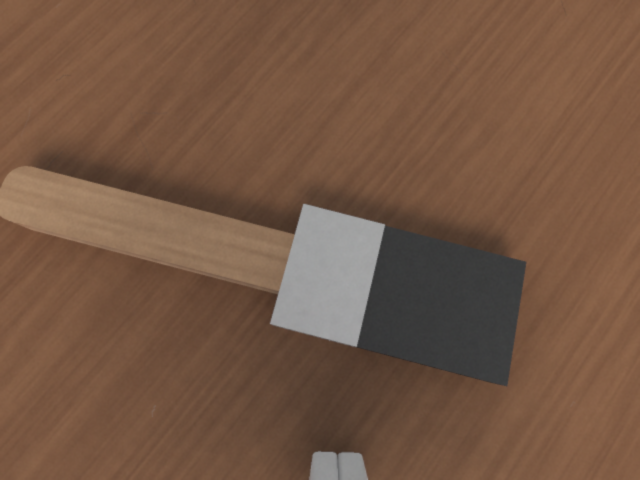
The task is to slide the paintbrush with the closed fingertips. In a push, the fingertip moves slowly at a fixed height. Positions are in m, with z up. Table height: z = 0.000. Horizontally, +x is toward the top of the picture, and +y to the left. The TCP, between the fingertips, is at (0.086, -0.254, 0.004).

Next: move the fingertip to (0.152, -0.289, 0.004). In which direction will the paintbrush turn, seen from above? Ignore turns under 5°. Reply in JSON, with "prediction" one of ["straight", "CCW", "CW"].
{"prediction": "CCW"}

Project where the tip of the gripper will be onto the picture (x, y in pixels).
(443, 248)

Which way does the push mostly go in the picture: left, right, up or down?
up

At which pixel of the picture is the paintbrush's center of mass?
(293, 267)

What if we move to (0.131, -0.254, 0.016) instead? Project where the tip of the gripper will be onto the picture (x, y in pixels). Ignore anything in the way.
(337, 309)
